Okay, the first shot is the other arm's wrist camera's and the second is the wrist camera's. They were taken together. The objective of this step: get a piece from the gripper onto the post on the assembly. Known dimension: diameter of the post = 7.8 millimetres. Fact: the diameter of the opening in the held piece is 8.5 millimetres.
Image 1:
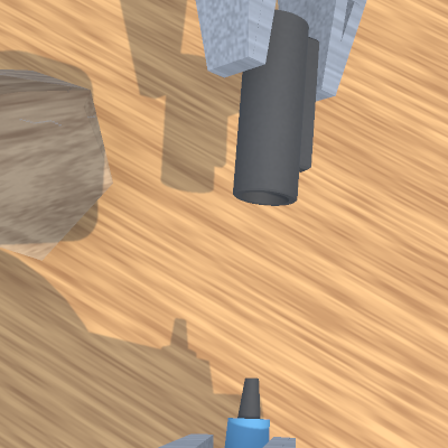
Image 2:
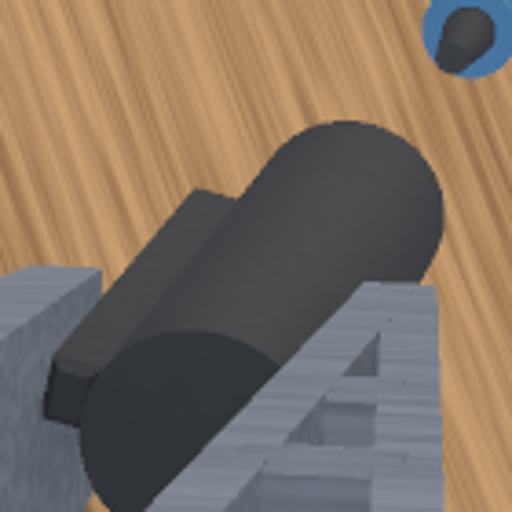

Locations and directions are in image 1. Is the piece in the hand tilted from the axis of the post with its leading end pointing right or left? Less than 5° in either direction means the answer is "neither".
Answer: neither
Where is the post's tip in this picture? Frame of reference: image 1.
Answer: (252, 378)
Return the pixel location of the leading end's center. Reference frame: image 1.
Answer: (265, 198)
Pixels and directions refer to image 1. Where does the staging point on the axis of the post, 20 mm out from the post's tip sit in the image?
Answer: (260, 264)
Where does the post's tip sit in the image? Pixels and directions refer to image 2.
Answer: (451, 58)
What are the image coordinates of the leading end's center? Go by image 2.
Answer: (351, 210)
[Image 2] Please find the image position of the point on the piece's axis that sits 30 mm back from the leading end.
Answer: (214, 416)
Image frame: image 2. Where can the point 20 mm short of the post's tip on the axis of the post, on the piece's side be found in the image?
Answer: (393, 147)
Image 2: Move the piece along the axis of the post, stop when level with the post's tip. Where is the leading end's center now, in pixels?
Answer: (451, 58)
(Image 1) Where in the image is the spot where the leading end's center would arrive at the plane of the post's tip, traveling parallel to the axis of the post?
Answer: (252, 378)
